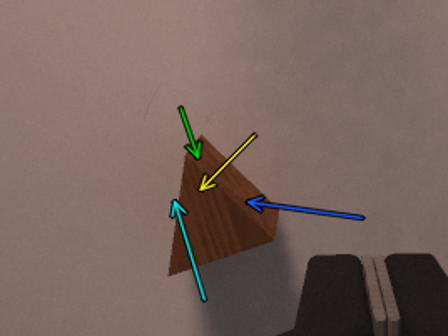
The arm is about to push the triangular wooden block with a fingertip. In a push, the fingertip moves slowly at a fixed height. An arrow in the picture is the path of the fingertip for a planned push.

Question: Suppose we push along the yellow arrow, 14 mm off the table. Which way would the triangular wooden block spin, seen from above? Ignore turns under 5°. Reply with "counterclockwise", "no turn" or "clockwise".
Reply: counterclockwise
